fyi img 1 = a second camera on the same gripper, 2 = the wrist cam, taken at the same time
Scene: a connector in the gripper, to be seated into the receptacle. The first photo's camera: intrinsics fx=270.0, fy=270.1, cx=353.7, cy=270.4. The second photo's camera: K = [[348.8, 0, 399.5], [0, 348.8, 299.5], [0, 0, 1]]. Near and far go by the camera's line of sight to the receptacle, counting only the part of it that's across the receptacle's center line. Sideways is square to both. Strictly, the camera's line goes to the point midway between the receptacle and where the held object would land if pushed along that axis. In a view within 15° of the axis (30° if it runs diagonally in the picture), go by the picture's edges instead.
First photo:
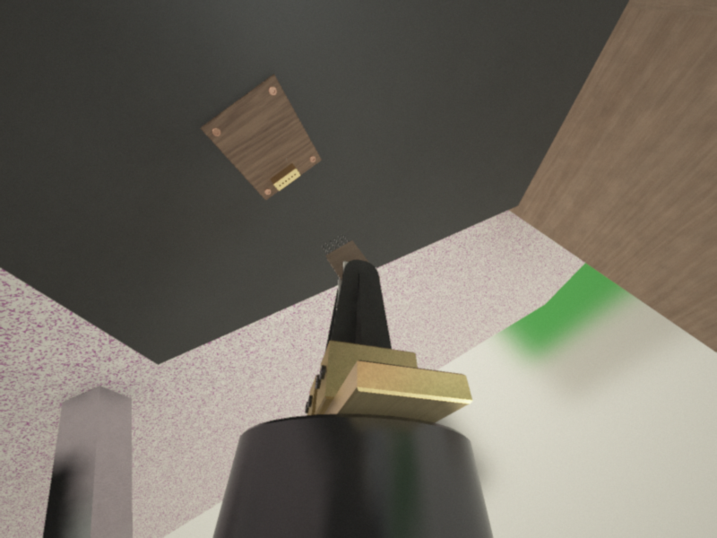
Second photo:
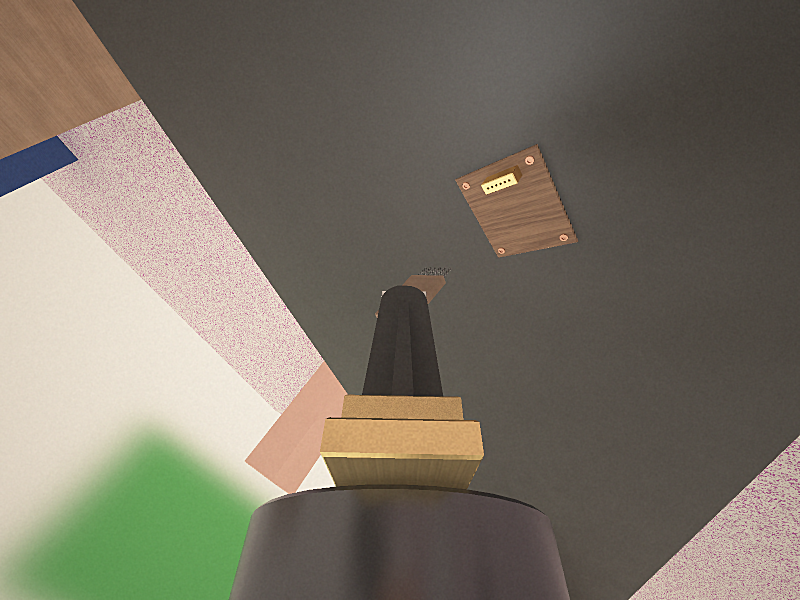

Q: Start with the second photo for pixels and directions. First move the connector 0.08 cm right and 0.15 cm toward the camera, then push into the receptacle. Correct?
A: Not yet. Tilt the connector's tail end 5° right and 3° away from the camera, pivoting on its tip. Roll it 11° counterclockwise, as seen from its tail end. Then make that move, and slide it straight in.
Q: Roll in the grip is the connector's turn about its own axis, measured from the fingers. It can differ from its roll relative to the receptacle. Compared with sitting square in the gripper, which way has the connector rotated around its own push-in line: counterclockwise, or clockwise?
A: It has rotated counterclockwise, by 26 degrees.
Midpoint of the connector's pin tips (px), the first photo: (332, 239)
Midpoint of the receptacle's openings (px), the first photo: (287, 180)
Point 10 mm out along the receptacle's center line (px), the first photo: (292, 187)
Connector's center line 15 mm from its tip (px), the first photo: (346, 259)
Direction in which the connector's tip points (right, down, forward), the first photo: [-0.51, -0.72, 0.48]
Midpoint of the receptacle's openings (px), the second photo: (498, 184)
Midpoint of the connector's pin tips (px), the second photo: (437, 268)
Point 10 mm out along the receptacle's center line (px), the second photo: (491, 194)
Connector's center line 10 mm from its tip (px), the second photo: (425, 281)
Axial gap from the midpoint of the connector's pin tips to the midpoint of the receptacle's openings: 6.89 cm
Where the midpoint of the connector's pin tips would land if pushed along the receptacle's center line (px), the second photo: (495, 185)
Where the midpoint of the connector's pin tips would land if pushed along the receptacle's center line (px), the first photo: (289, 178)
